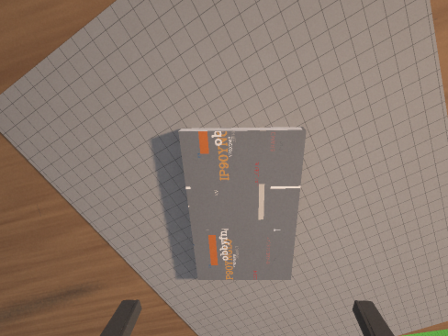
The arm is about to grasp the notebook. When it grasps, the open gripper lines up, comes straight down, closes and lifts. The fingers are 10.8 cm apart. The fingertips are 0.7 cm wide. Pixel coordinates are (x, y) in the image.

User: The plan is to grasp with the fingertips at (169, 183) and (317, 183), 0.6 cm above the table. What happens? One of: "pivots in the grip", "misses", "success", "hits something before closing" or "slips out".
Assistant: success
